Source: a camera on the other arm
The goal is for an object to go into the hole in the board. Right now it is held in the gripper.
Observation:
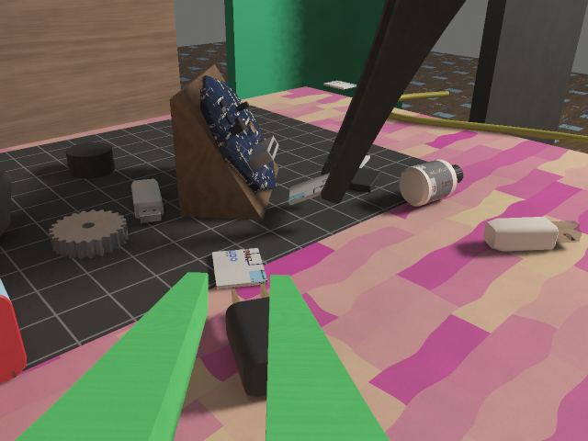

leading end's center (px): (289, 196)
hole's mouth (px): (273, 147)
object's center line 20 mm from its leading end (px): (321, 184)
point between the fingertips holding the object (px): (328, 190)
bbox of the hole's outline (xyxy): [269, 139, 277, 156]
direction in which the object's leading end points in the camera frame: [-0.93, 0.32, 0.19]
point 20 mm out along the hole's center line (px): (301, 132)
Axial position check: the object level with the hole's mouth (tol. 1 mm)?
yes
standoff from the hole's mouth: 0.9 mm
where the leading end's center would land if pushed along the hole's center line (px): (288, 196)
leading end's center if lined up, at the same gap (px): (274, 146)
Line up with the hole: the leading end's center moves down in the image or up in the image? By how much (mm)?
up, 30.5 mm
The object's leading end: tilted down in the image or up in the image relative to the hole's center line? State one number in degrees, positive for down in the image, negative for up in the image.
-7
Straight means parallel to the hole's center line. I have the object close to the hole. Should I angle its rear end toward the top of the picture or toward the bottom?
Top
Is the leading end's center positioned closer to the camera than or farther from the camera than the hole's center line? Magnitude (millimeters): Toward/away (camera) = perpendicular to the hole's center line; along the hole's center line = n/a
Unclear from this view: somewhere between 28.0 mm closer and 18.0 mm closer. I'd look again from closer, or from another side.
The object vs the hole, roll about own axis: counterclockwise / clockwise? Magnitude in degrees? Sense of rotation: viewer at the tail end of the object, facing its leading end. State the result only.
0 deg
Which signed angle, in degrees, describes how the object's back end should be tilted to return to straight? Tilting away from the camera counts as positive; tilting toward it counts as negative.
-5°
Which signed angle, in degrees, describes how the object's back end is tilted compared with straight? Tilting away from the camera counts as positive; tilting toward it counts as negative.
+5°
